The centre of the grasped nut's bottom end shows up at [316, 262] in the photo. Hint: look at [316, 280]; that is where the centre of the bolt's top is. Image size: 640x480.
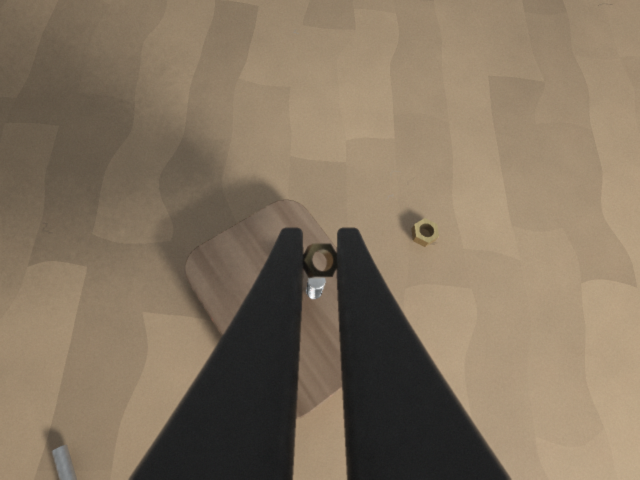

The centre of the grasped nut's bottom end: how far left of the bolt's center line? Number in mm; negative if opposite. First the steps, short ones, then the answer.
Bottom at [316, 262], bolt at [316, 280]
Gap along the axis ≈ 15.8 mm
Pushed straight on, it lands at [313, 278]
Its miss has a component of 4.0 px left
Scale that way ≈ 3.02 px/mm
Offset = 4.0 / 3.02 = 1.3 mm
So: 1.3
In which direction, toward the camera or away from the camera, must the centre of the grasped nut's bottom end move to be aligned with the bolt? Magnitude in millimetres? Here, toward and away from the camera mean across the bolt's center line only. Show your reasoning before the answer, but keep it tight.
Bottom at [316, 262], bolt at [316, 280]
Gap along the axis ≈ 15.8 mm
Pushed straight on, it lands at [313, 278]
Its miss has a component of 1.1 px away from the camera
Scale that way ≈ 2.89 px/mm
Offset = 1.1 / 2.89 = 0.4 mm
So: Toward, 0.4 mm
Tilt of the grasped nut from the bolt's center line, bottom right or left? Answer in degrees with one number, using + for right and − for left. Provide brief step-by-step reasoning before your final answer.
Bottom at [316, 262]
10 mm back along its center line: [329, 258]
If it were straight, that would be at [319, 250]
The difference has a component of 11.1 px right
At about 3.62 px/mm, that's 11.1 / 3.62 = 3.1 mm
Its upper end leans asin(3.1 / 10) = 18° that way, so its bottom points left
So: -18
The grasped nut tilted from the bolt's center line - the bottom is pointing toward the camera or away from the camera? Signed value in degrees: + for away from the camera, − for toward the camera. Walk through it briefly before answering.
Bottom at [316, 262]
10 mm back along its center line: [329, 258]
If it were straight, that would be at [319, 250]
The difference has a component of 4.9 px toward the camera
At about 3.37 px/mm, that's 4.9 / 3.37 = 1.5 mm
Its upper end leans asin(1.5 / 10) = 9° that way, so its bottom points away from the camera
So: 9
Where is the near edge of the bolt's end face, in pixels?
[315, 288]
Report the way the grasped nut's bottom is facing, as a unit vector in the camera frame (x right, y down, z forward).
[-0.34, 0.16, 0.92]
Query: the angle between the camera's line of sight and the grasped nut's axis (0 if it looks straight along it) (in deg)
21°
